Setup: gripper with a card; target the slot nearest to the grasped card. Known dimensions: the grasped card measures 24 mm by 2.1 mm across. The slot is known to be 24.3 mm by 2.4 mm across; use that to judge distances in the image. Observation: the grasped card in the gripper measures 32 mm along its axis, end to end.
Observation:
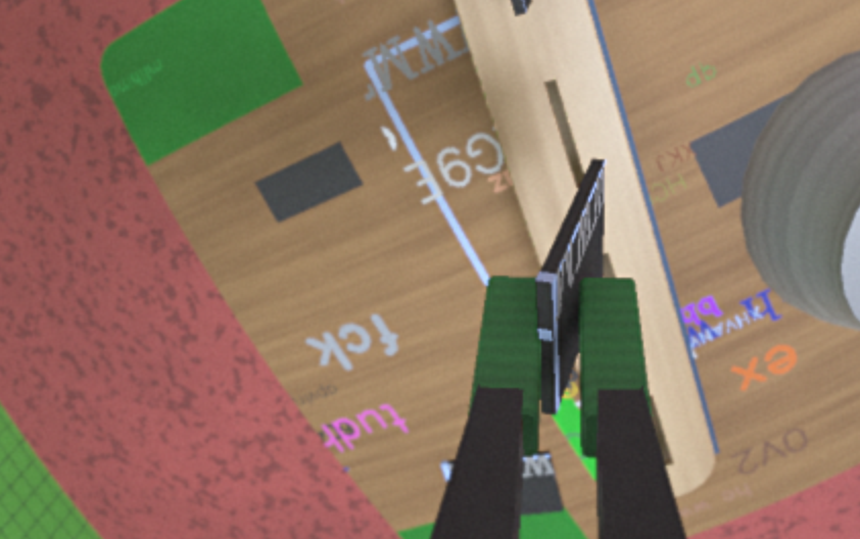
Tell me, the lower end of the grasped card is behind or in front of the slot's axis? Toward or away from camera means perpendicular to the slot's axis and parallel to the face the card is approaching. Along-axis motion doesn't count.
Behind
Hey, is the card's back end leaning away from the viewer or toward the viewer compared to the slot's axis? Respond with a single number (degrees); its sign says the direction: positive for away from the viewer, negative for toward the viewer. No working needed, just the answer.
10
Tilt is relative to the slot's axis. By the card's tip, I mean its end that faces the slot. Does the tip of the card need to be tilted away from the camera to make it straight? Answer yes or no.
yes
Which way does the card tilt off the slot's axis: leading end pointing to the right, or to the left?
Right
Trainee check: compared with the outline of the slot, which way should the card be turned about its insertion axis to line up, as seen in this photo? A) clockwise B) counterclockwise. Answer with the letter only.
B
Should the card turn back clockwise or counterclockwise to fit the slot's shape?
counterclockwise
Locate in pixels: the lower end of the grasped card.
(598, 222)
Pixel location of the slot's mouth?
(566, 135)
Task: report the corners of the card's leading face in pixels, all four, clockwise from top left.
(592, 157), (605, 158), (603, 281), (591, 279)
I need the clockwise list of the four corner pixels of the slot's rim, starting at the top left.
(544, 82), (555, 79), (587, 185), (576, 188)
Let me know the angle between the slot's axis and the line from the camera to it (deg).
16
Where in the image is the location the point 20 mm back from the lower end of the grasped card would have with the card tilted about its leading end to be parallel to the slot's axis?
(604, 278)
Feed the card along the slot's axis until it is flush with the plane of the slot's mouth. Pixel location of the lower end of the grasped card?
(590, 150)
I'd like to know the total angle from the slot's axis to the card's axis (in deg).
18
